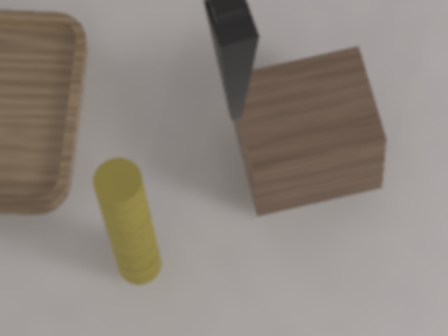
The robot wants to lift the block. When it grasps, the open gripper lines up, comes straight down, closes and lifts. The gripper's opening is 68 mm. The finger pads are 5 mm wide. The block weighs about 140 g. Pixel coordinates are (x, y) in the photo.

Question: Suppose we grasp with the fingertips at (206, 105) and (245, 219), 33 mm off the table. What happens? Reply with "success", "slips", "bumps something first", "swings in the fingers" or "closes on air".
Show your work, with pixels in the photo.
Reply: Way in: clear.
Between the pads: nothing. They close 7 mm to the side of it.
Answer: closes on air
